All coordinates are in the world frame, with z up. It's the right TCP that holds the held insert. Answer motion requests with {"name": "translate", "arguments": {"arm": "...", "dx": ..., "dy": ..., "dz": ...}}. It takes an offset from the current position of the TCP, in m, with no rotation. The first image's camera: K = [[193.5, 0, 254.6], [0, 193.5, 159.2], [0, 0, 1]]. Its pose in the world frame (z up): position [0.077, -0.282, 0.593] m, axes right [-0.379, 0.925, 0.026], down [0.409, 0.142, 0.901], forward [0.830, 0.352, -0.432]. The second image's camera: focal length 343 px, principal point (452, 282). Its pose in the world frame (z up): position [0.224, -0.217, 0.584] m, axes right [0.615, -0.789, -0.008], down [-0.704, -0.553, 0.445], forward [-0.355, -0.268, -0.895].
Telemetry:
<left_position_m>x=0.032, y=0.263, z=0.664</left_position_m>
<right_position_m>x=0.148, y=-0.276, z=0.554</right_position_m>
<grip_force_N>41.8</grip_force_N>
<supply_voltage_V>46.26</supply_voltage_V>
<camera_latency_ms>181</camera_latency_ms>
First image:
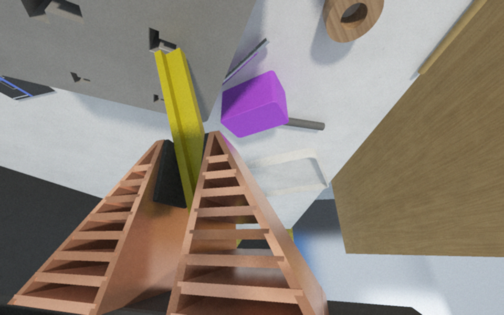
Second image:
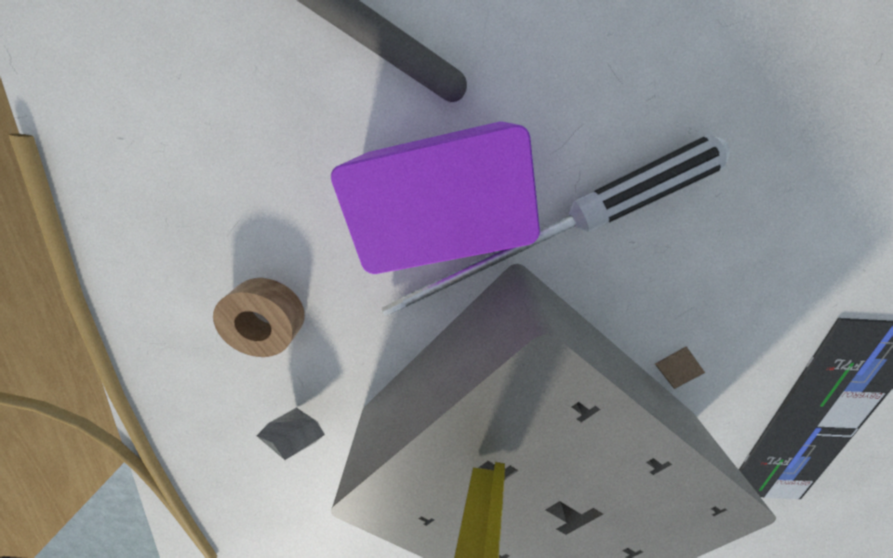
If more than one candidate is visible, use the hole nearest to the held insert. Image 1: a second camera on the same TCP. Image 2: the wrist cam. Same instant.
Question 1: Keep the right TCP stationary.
{"name": "translate", "arguments": {"arm": "right", "dx": 0.000, "dy": 0.000, "dz": 0.000}}
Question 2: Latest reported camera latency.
181 ms
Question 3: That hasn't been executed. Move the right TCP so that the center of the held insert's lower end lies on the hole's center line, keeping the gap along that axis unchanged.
{"name": "translate", "arguments": {"arm": "right", "dx": -0.001, "dy": -0.004, "dz": 0.000}}
